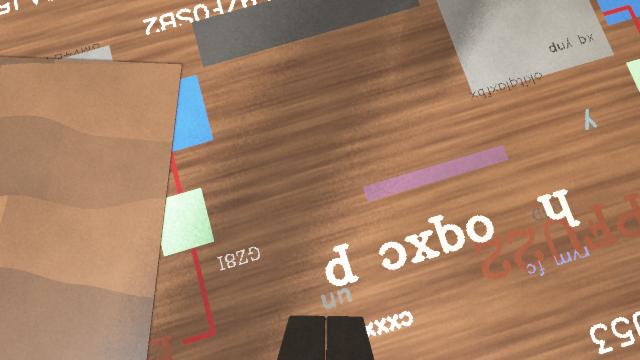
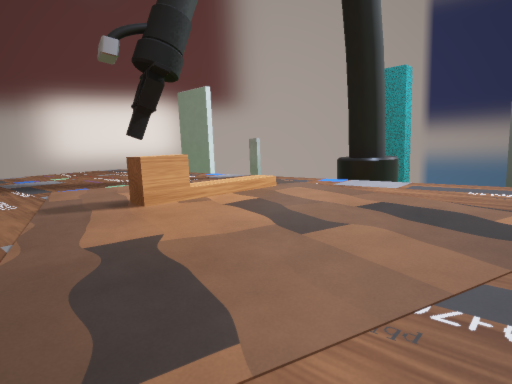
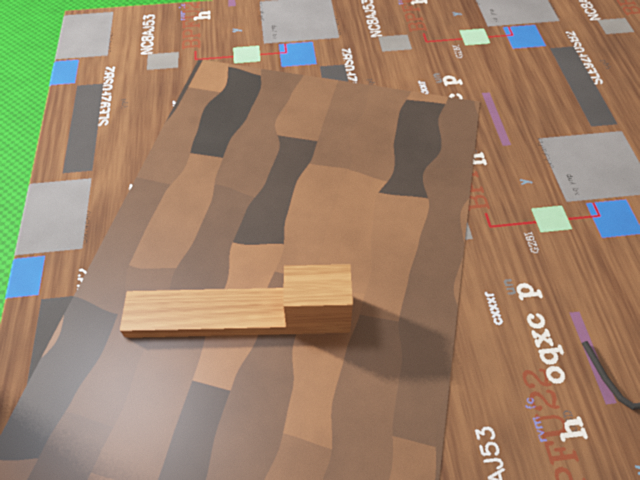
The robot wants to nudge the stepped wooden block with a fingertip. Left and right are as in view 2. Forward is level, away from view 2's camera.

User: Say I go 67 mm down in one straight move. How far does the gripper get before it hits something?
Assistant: About 59 mm
